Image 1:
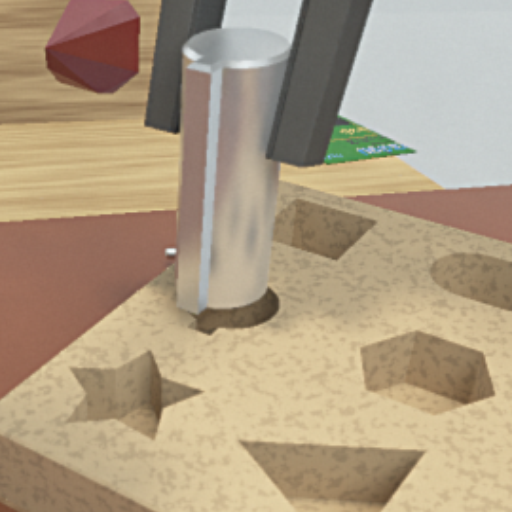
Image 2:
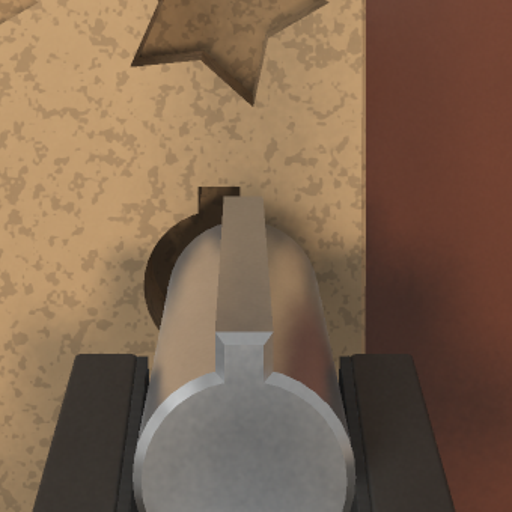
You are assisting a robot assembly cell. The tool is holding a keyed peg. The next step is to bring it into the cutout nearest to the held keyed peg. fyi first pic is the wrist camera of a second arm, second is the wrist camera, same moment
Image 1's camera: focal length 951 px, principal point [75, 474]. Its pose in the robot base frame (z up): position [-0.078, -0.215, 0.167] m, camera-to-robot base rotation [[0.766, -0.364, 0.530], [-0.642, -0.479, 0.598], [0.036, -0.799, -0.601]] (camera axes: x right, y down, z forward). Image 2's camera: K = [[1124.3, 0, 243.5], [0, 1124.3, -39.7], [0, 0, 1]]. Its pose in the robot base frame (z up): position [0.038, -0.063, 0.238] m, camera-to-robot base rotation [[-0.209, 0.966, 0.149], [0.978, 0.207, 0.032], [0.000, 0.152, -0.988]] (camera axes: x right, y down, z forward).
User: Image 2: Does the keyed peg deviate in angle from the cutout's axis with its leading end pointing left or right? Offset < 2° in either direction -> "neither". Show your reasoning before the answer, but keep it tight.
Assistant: Leading end at [243, 293]
50 mm back along its center line: [243, 410]
If it were straight, that would be at [243, 402]
The difference has a component of 1.0 px right
At about 7.05 px/mm, that's 1.0 / 7.05 = 0.1 mm
Its rear end leans asin(0.1 / 50) = 0° that way
=> neither
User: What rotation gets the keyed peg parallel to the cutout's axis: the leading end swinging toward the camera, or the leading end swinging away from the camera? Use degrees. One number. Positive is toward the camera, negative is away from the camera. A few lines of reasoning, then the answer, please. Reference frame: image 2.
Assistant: Leading end at [243, 293]
50 mm back along its center line: [243, 410]
If it were straight, that would be at [243, 402]
The difference has a component of 7.4 px away from the camera
At about 7.01 px/mm, that's 7.4 / 7.01 = 1.1 mm
Its rear end leans asin(1.1 / 50) = 1° that way, so its leading end points toward the camera
=> -1
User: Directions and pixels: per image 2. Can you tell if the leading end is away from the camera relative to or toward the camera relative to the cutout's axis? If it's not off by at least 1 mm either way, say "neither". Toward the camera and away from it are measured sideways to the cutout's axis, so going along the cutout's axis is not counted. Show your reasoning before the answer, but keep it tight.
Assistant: Image 2: leading end at [243, 293], cutout at [219, 285]
Image 1: leading end at [220, 286], cutout at [231, 301]
Let g be the gap along the axis, d the offset away from image 2's camera, and s the offset to the right in image 2
s ≈ 4.6 mm
In image 2 it looks 1.0 mm out along the axis: 0.29 g + 0.96 d - 0.03 s = 1.0
In image 1 it looks 4.4 mm out along the axis: 0.84 g + 0.47 d + 0.28 s = 4.4
Solving: g = 3.7 mm, d = 0.1 mm
=> neither
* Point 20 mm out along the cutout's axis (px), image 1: [236, 242]
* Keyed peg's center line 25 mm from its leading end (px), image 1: [225, 210]
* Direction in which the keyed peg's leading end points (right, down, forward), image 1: [0.04, 0.74, 0.67]
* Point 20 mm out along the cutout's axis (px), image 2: [216, 321]
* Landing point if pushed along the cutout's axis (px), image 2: [243, 287]
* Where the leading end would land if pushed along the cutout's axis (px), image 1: [219, 296]
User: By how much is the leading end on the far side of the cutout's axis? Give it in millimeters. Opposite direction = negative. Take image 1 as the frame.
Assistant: 2.5
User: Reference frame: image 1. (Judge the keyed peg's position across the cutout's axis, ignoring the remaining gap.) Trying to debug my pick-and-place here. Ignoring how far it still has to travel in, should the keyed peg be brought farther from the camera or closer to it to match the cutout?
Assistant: Closer
